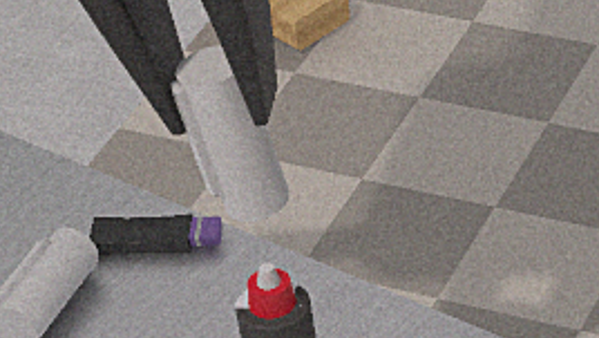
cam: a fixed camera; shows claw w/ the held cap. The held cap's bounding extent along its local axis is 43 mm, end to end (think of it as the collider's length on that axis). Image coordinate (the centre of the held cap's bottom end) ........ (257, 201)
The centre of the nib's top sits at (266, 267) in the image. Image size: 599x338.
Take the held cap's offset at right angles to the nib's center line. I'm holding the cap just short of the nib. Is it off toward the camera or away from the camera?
It's off away from the camera.

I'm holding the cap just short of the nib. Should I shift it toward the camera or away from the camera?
I should shift it toward the camera.

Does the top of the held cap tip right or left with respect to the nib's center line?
left
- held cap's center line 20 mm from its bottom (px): (235, 139)
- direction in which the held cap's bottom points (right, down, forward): [0.19, 0.70, 0.69]
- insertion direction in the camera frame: [0.04, 0.70, 0.71]
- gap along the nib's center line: 20 mm
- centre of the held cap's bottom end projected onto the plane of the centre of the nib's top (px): (267, 259)
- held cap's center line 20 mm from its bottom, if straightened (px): (247, 139)
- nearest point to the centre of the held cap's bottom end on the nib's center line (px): (256, 209)
